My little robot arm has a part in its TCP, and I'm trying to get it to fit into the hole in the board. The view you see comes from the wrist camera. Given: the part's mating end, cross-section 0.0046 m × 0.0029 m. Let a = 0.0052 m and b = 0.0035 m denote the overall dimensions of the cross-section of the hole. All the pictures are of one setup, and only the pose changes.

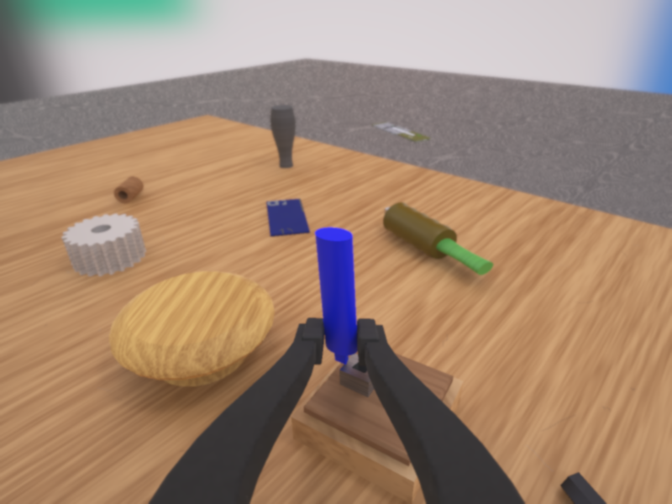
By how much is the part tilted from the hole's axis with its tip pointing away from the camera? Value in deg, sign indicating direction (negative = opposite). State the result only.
-2

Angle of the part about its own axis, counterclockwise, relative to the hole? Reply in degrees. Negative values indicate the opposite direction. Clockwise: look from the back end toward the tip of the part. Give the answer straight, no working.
-1

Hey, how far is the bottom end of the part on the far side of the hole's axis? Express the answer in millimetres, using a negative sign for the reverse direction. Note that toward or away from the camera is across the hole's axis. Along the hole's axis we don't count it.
2.2
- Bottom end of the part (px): [342, 360]

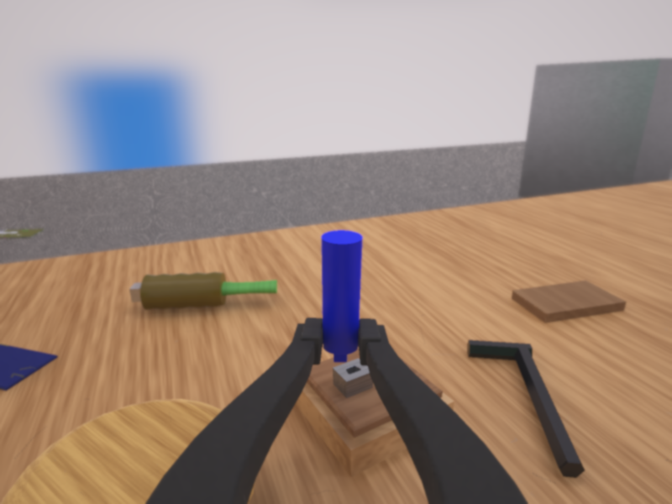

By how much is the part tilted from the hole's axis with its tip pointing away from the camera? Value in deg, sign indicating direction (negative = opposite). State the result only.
10

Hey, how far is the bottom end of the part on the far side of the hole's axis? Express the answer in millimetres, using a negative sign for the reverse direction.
-4.0
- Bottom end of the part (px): [340, 359]

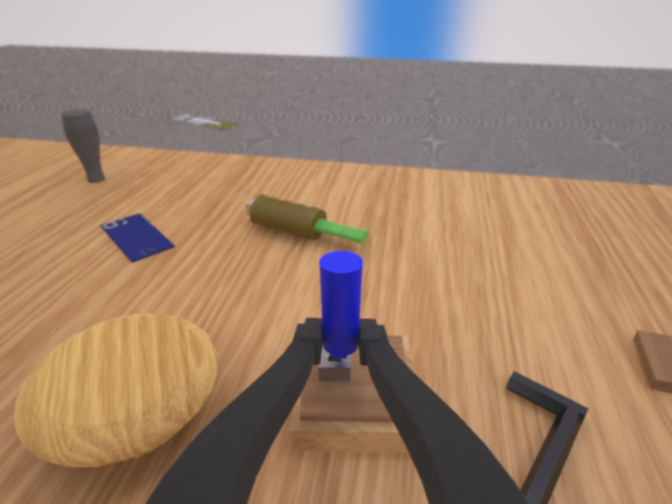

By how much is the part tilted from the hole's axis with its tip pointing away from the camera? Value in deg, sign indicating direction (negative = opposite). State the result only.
13

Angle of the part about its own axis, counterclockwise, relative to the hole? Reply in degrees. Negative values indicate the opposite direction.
0

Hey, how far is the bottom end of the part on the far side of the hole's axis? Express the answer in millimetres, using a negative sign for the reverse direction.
-0.8
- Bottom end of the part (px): [340, 355]

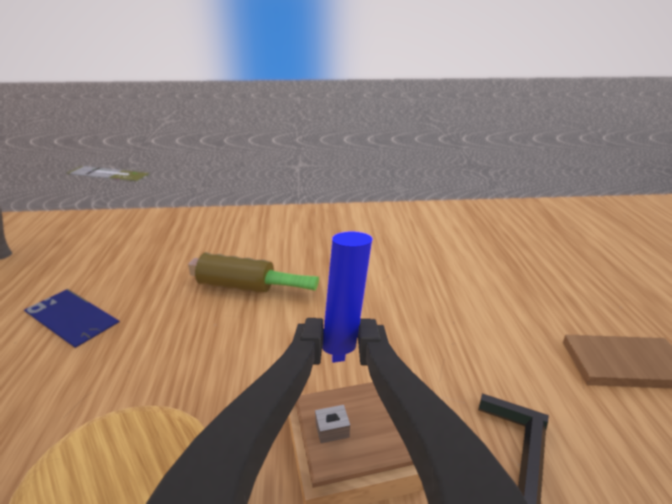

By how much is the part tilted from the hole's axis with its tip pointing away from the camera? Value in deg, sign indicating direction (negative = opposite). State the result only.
1

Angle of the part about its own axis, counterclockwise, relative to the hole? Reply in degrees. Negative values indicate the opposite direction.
2

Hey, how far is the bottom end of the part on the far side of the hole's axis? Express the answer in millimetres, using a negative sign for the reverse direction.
2.6
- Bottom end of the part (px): [337, 359]
